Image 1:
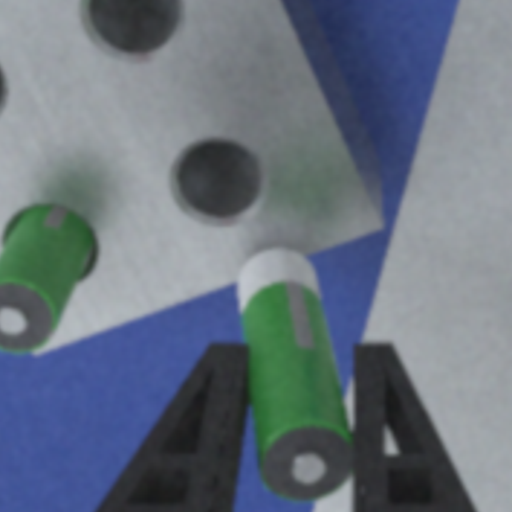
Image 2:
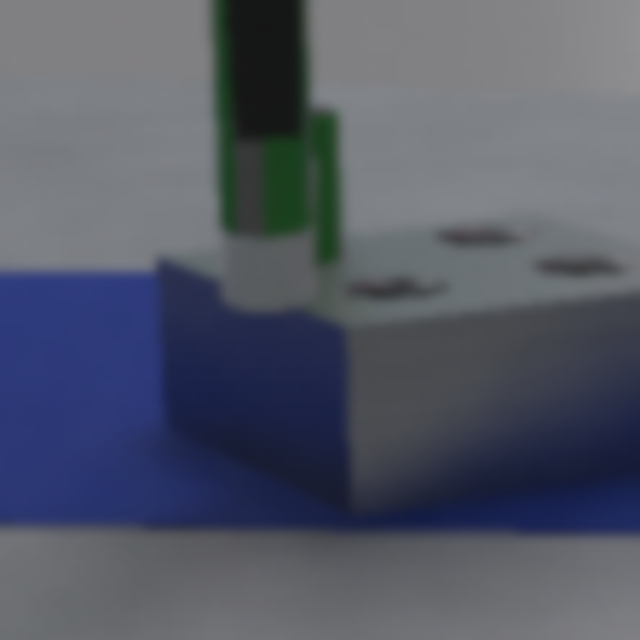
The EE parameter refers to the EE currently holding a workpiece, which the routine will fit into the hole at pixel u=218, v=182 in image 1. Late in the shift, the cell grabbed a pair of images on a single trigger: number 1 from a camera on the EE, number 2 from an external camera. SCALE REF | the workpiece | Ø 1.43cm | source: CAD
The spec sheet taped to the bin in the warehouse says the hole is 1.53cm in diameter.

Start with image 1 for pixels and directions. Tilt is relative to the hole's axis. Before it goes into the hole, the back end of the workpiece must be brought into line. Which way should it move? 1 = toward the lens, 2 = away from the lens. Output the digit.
2

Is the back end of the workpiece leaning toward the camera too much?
Yes

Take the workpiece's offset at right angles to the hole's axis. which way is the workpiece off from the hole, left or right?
right

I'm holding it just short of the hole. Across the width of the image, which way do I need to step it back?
To the left.

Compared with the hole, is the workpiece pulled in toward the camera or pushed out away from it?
Pushed out

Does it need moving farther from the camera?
No.

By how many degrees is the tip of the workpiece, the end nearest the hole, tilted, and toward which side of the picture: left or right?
8.9° to the left
